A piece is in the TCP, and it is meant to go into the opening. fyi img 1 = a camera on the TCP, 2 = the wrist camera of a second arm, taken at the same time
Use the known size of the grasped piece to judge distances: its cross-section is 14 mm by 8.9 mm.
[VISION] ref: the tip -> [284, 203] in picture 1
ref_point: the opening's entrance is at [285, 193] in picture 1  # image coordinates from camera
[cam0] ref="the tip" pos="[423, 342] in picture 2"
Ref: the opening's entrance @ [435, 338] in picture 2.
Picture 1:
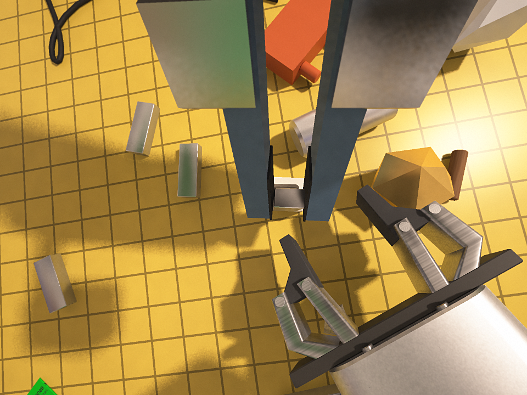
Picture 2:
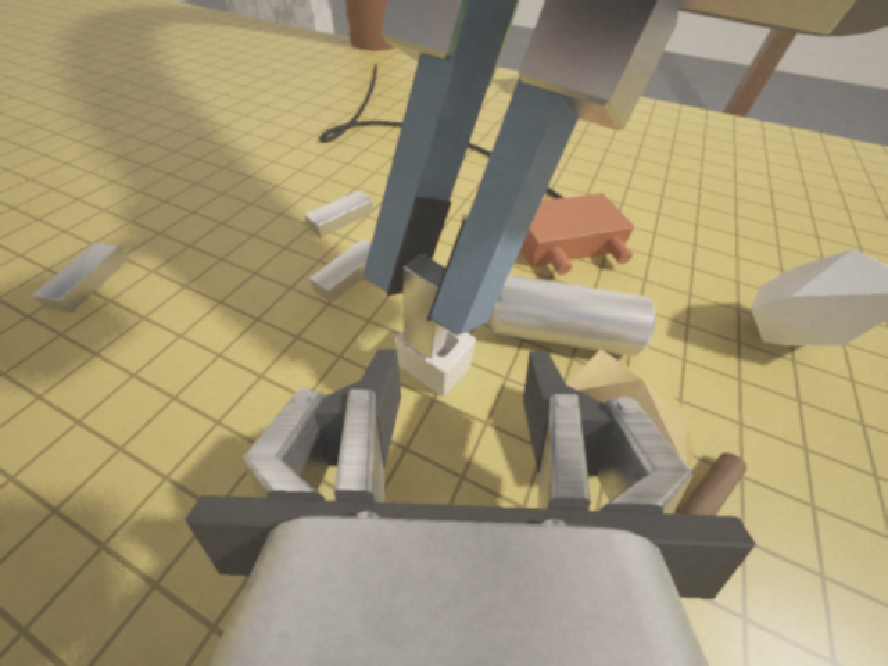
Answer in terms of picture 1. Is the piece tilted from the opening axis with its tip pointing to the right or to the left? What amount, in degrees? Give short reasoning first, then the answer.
Tip at [284, 203]
30 mm back along its center line: [288, 199]
If it were straight, that would be at [283, 199]
The difference has a component of 4.3 px to the right
At about 2.06 px/mm, that's 4.3 / 2.06 = 2.1 mm
Its back end leans asin(2.1 / 30) = 4° that way, so its tip points to the left
So: 4 degrees left
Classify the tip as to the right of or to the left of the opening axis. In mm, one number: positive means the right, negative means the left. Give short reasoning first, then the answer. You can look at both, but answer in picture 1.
Tip at [284, 203], opening at [285, 193]
Gap along the axis ≈ 4.3 mm
Pushed straight in, it lands at [284, 204]
Its miss has a component of 1.0 px to the left
Scale that way ≈ 1.58 px/mm
Offset = 1.0 / 1.58 = 0.6 mm
So: -0.6
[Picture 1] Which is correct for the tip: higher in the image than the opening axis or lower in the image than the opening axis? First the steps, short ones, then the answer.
Tip at [284, 203], opening at [285, 193]
Gap along the axis ≈ 4.3 mm
Pushed straight in, it lands at [284, 204]
Its miss has a component of 10.9 px toward the bottom of the picture
Scale that way ≈ 1.57 px/mm
Offset = 10.9 / 1.57 = 6.9 mm
So: lower
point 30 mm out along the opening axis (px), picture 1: [284, 186]
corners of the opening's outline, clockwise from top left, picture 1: [271, 183], [299, 184], [298, 203], [271, 202]
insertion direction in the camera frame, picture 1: [0.09, 0.10, 0.99]
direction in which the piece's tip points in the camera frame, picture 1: [0.02, 0.10, 0.99]
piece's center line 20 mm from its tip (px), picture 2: [426, 309]
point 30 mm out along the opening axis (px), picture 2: [437, 285]
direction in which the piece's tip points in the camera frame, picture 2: [-0.09, 0.58, 0.81]
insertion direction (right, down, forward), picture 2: [-0.04, 0.62, 0.79]
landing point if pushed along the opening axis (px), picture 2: [423, 349]
